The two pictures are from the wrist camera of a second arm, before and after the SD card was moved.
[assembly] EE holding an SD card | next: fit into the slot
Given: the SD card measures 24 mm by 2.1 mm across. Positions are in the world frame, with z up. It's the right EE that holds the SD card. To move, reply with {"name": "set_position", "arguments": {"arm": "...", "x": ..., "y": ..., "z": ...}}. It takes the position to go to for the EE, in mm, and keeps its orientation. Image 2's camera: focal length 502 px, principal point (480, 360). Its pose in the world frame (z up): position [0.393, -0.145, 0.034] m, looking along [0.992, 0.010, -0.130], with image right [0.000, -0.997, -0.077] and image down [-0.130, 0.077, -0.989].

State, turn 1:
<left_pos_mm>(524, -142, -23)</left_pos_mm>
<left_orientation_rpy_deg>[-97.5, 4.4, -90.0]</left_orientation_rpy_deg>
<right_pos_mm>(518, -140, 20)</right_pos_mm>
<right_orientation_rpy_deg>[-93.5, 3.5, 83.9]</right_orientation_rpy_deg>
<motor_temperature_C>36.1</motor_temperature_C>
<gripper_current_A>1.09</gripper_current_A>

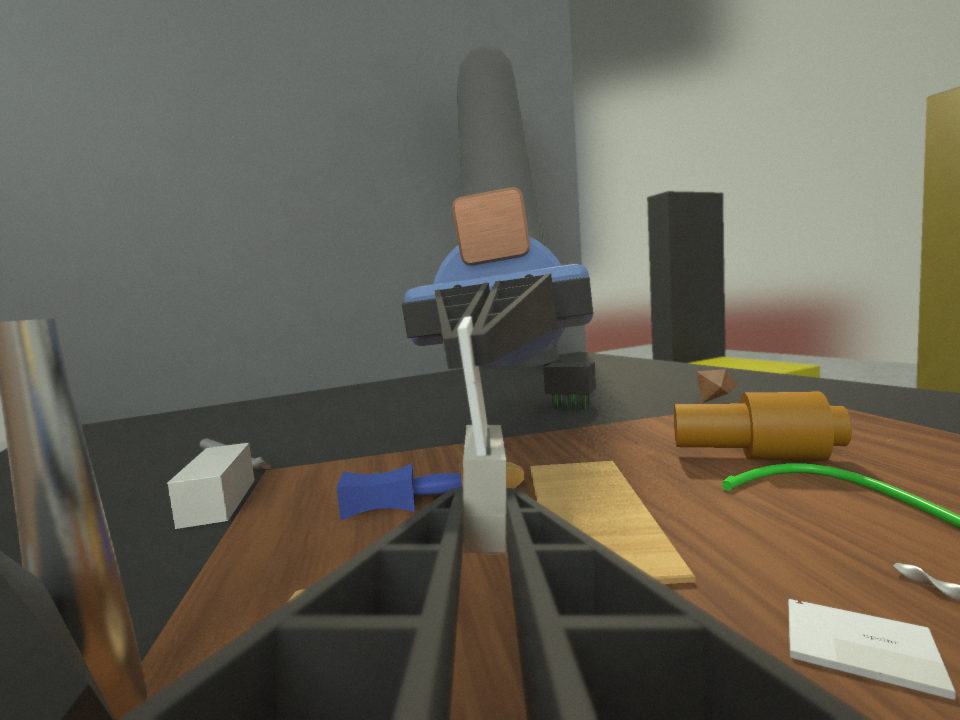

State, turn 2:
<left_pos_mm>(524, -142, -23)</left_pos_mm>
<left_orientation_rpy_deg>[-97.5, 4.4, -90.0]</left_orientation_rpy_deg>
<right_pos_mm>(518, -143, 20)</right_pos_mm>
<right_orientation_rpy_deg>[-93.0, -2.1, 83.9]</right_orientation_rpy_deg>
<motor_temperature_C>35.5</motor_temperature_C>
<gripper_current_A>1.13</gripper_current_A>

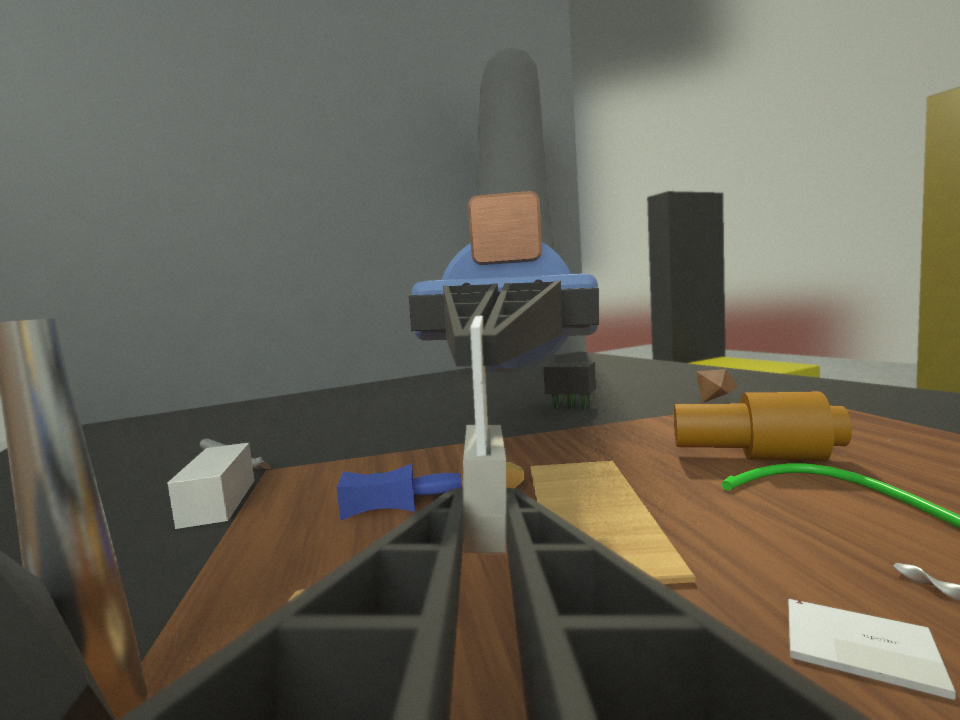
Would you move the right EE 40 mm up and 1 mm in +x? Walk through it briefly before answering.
Now at (518, -143, 20)
Move by (1, 0, 40)
x: 518 + 1 = 519
y: -143 + 0 = -143
z: 20 + 40 = 60
=> {"name": "set_position", "arguments": {"arm": "right", "x": 519, "y": -143, "z": 60}}
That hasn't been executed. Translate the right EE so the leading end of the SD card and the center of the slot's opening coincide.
{"name": "set_position", "arguments": {"arm": "right", "x": 520, "y": -143, "z": 19}}
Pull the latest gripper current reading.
1.13 A
